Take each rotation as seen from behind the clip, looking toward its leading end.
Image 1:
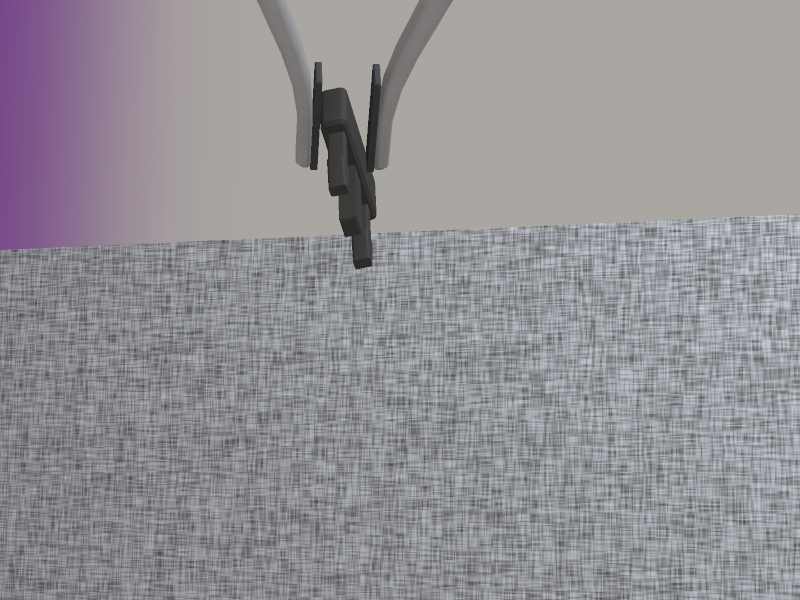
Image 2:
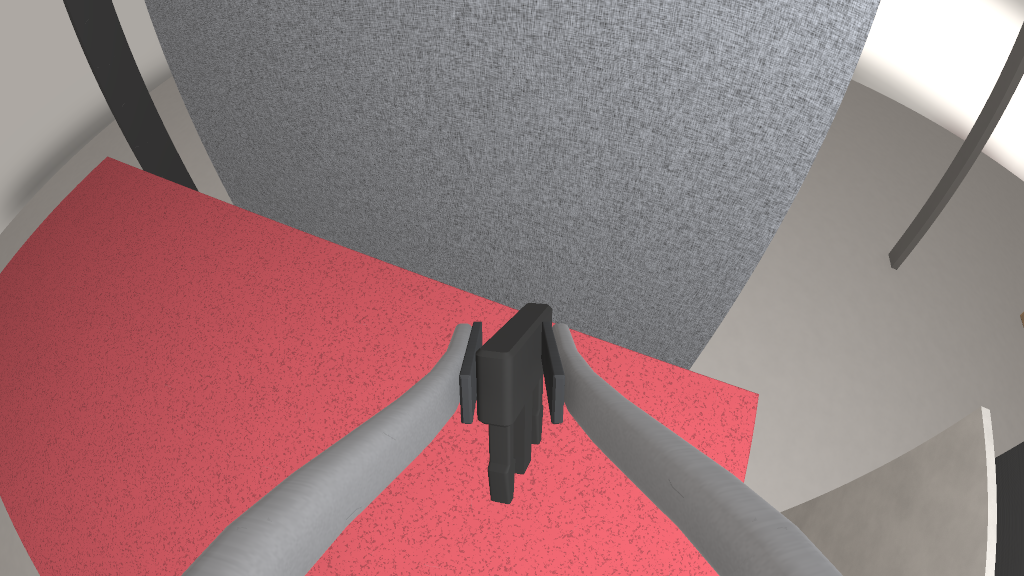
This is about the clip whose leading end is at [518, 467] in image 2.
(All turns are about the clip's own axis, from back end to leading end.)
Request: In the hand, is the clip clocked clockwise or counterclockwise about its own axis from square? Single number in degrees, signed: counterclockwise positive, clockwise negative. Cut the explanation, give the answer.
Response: -17.3
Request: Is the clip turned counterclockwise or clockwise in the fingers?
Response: Clockwise
